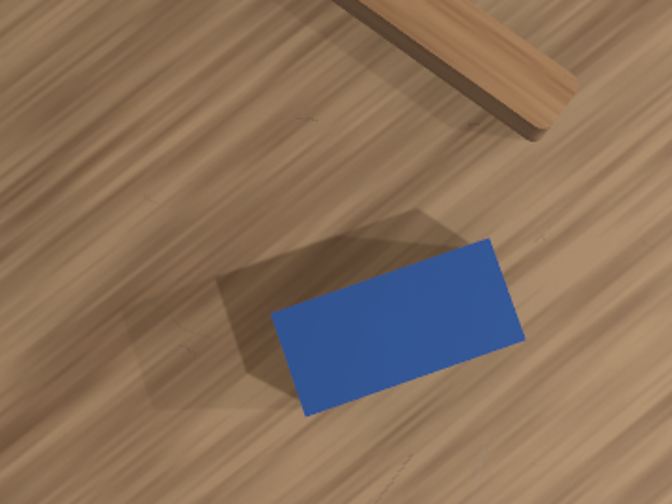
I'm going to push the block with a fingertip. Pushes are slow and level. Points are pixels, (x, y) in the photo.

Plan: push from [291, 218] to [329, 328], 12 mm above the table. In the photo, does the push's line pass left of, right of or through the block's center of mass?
Left of it

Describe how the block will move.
It slides, and turns counterclockwise by about 30° (seen from above).
